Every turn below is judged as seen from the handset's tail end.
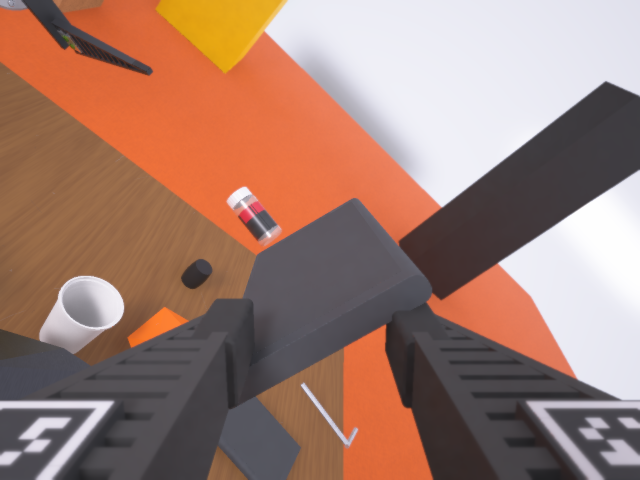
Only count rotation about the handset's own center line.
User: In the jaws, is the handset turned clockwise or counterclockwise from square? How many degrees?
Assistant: 30° counterclockwise
